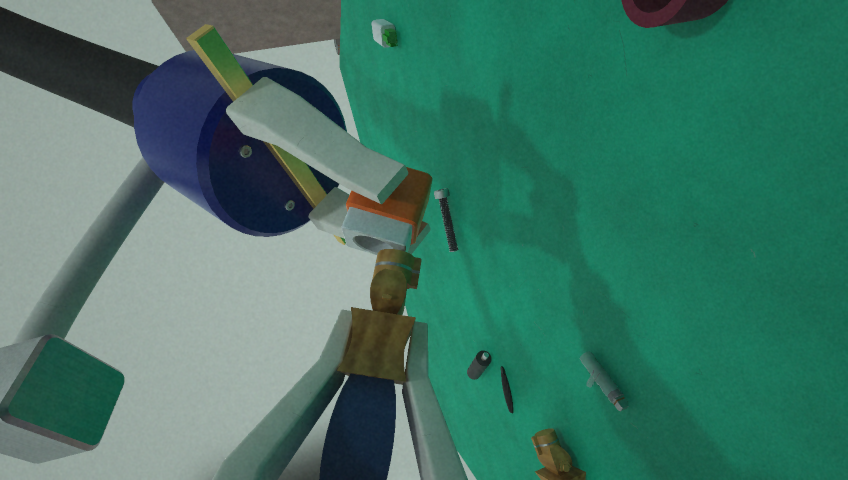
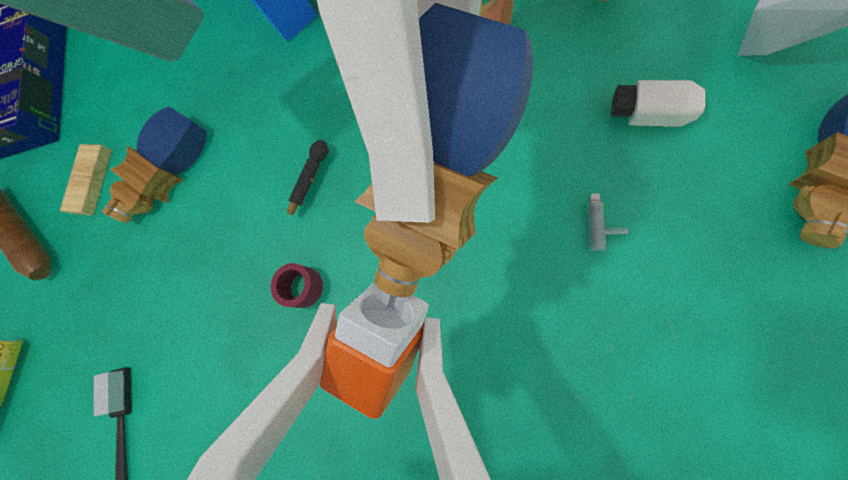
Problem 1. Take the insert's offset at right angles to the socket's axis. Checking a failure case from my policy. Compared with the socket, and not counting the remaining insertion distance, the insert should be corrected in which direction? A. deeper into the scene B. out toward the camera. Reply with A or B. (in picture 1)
A
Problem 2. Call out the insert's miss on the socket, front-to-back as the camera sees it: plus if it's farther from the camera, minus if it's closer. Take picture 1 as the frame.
-3.7 mm
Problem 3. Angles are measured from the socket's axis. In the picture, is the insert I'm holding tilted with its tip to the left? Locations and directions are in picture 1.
Yes
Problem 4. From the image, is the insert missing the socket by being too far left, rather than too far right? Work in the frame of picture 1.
No
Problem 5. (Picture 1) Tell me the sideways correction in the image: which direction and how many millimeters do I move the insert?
Left, 8.4 mm
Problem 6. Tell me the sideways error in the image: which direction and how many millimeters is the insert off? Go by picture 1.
Right, 8.4 mm
